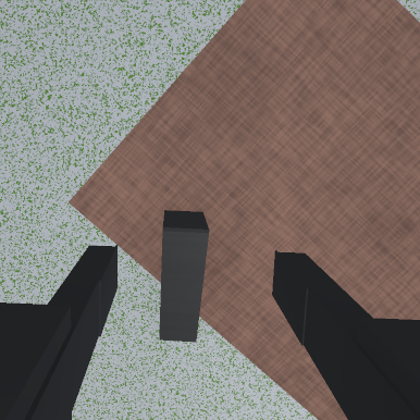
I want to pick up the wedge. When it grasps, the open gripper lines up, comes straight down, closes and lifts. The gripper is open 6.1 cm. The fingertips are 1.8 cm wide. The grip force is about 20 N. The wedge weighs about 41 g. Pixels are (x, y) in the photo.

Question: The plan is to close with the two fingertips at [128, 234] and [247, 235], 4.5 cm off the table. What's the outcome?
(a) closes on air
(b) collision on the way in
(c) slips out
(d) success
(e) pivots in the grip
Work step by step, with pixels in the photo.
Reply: Way in: clear.
Between the pads: nothing. They close 0.8 cm short of it.
Answer: a
